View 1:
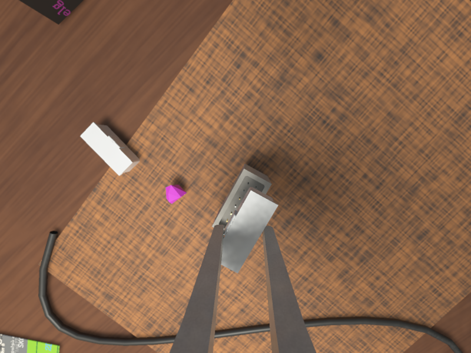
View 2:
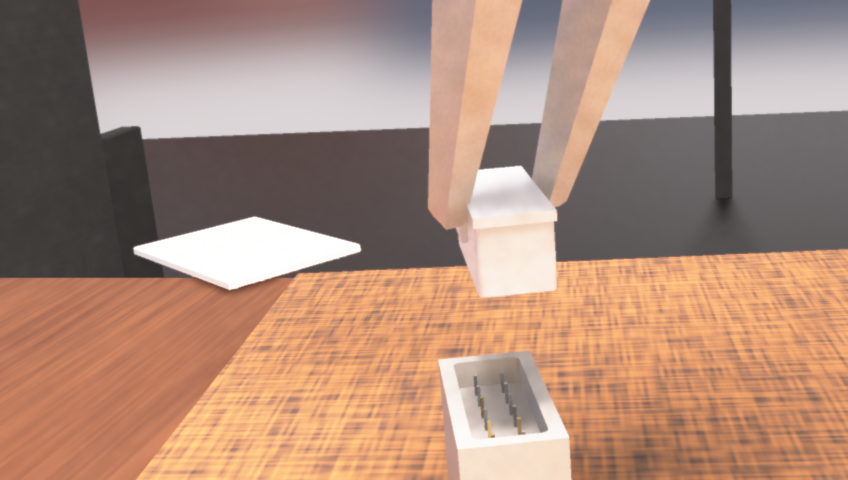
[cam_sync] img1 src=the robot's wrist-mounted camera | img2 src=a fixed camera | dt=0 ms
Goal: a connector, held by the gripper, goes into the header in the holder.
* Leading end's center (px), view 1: (244, 222)
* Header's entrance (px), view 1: (241, 205)
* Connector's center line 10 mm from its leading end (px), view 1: (244, 228)
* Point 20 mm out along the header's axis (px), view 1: (240, 214)
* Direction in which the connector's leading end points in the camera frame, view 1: [0.04, -0.15, 0.99]
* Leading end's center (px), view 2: (504, 265)
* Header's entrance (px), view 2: (497, 394)
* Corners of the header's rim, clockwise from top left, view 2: (452, 363), (518, 356), (550, 432), (472, 440)
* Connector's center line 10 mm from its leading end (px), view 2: (500, 216)
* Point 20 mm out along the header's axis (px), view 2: (490, 303)
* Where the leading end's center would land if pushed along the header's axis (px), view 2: (512, 393)
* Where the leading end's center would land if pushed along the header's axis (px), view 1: (245, 208)
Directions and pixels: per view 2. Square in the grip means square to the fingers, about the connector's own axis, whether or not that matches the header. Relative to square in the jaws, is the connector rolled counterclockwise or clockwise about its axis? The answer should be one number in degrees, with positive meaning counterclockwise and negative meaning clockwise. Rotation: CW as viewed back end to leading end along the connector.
-27.4
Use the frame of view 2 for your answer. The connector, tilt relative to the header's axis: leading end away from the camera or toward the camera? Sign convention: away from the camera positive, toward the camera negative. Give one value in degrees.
0.1
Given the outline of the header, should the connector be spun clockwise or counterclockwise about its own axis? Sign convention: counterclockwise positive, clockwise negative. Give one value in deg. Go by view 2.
0.0
